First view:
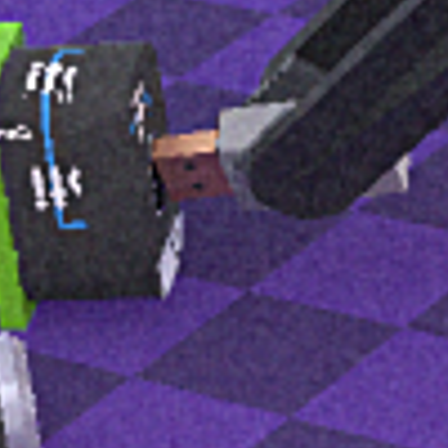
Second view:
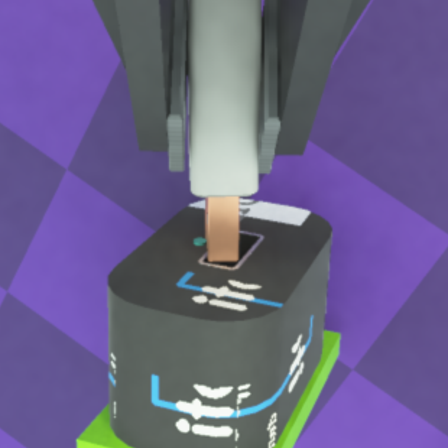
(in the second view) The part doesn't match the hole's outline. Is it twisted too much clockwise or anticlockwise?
anticlockwise

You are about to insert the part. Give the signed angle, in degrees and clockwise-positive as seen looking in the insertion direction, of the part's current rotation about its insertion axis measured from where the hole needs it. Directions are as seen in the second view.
-24°

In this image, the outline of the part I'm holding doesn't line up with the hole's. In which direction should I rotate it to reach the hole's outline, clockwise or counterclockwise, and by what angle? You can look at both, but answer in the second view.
Clockwise, 24°.

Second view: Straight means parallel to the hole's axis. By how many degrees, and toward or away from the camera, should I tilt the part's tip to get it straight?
5 degrees, toward the camera.

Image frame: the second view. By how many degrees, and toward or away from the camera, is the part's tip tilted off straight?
5 degrees, away from the camera.

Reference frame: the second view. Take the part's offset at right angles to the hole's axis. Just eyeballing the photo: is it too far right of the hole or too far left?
It's too far left.

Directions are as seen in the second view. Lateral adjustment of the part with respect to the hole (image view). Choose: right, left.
Right

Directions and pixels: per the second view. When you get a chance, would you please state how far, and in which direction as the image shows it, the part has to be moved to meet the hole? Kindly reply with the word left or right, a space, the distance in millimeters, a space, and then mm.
right 1.8 mm
